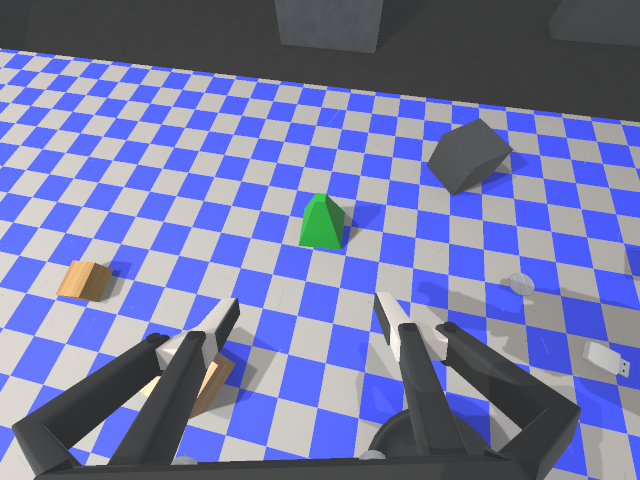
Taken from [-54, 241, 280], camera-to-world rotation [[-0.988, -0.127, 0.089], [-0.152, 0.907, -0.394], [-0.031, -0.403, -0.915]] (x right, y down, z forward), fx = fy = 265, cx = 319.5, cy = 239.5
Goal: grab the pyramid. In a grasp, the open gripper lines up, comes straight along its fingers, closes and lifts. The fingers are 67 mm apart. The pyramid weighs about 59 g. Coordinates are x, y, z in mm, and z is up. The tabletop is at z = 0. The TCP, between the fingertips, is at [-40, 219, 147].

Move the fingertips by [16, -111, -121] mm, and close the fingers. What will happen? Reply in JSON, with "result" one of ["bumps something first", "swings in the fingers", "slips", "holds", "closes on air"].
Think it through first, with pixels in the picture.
Open fingertips: [287, 221] and [349, 218]
Their height above the table: 26 mm
Way in: clear.
The fingers overlap it by 21 mm from their tips.
Width at the pads: 35 mm
Once gripped, the pads press on it about 20° from head-on.
Weight: about 59 g
Center of mass: [321, 220]
The pads can hold that.
Answer: {"result": "holds"}

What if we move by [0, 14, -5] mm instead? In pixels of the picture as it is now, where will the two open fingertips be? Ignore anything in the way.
[234, 335] and [370, 330]

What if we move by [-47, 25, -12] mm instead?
[326, 375] and [464, 370]

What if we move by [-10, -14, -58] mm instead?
[282, 301] and [376, 298]

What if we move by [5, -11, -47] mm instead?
[257, 301] and [356, 297]

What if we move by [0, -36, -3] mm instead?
[259, 241] and [378, 236]

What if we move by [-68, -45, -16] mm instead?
[376, 252] and [490, 247]

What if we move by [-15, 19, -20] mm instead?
[267, 352] and [393, 347]

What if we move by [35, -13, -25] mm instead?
[202, 283] and [311, 278]
